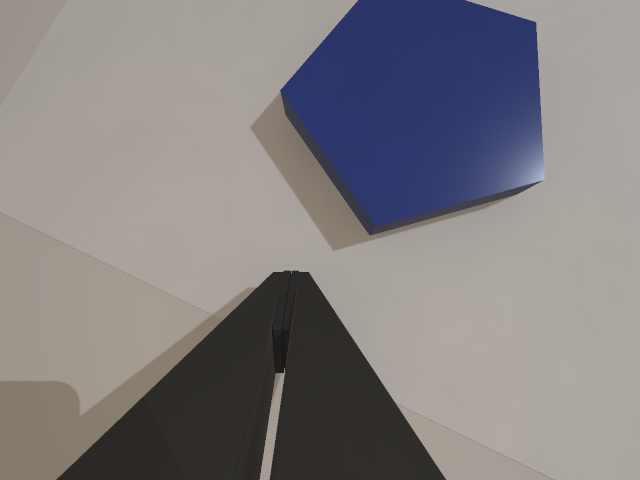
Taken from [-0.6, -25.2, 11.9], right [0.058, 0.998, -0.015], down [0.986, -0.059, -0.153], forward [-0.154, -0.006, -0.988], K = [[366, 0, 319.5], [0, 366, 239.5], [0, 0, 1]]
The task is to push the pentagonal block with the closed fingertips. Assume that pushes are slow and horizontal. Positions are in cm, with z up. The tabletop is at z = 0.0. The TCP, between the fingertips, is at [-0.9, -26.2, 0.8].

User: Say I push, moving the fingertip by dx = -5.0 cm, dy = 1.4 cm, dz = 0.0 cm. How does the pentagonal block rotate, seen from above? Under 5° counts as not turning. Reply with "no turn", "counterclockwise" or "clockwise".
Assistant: clockwise
